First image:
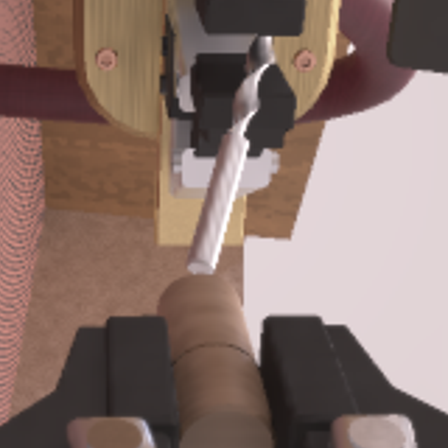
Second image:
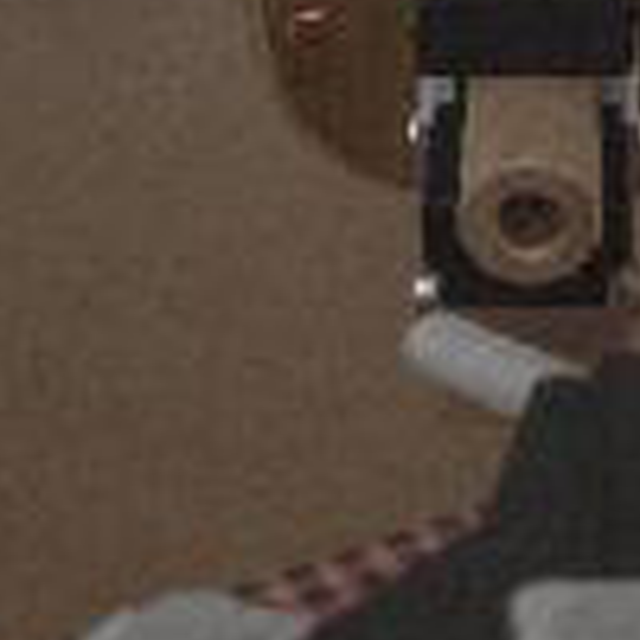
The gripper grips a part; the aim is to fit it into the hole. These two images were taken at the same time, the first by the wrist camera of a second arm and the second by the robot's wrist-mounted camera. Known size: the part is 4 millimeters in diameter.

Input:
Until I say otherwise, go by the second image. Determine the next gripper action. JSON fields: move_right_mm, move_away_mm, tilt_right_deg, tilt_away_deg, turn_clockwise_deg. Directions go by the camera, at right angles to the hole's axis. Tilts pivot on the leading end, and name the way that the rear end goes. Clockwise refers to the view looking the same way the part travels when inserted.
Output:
{"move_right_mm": 5.5, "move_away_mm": 2.0, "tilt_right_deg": -27, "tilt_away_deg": 22, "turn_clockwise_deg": 0}
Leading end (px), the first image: (199, 269)
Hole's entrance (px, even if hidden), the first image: (198, 307)
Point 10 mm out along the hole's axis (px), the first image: (189, 264)
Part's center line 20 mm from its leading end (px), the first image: (231, 156)
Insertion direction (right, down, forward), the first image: [0.05, 0.39, -0.92]
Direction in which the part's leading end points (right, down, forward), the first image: [-0.27, 0.76, -0.59]
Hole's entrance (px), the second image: (530, 225)
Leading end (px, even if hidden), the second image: (434, 344)
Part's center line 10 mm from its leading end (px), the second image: (512, 379)
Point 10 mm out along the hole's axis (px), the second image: (527, 305)
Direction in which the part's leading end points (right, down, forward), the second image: [-0.54, -0.06, 0.84]
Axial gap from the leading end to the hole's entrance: 17.8 mm
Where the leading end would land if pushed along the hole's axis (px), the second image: (448, 195)
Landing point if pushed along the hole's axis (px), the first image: (215, 346)

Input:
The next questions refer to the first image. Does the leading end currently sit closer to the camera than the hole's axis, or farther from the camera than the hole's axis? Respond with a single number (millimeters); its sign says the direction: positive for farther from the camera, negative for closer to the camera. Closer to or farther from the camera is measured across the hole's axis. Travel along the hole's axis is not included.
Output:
+5.8

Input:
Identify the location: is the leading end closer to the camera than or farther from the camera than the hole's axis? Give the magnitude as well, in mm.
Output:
5.8 mm farther
